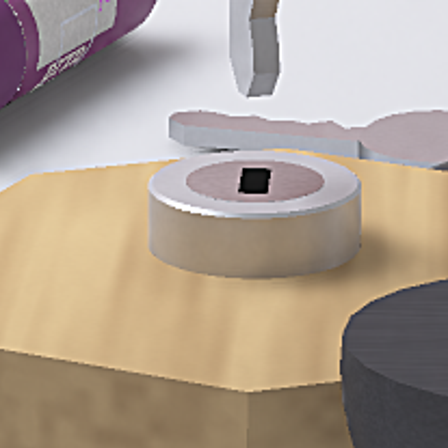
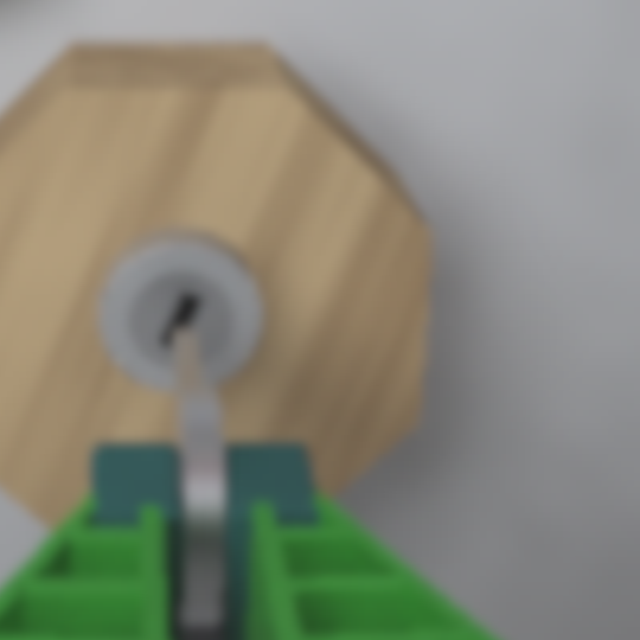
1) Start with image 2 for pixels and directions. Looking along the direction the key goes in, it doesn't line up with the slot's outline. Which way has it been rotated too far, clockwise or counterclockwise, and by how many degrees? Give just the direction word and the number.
counterclockwise 22
